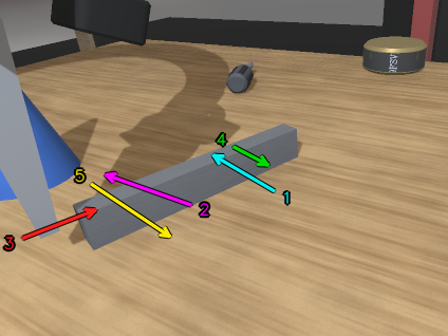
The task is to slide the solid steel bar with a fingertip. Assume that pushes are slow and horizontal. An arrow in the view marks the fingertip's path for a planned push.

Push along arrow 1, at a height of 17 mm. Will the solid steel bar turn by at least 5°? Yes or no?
Yes

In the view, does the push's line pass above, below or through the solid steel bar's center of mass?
Above it

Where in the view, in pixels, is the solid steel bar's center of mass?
(203, 176)
